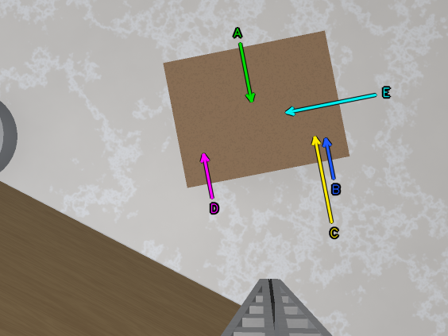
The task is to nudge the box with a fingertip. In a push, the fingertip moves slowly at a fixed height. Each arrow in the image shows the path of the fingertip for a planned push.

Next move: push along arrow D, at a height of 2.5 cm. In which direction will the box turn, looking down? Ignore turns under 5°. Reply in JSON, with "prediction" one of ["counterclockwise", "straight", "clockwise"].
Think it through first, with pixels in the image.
The push goes from [212, 197] to [203, 154].
In the image, it goes mostly up.
The center of mass is at [255, 118].
The push's line passes left of the center of mass.
Pushing up, left of the center of mass, turns it clockwise.
Answer: {"prediction": "clockwise"}
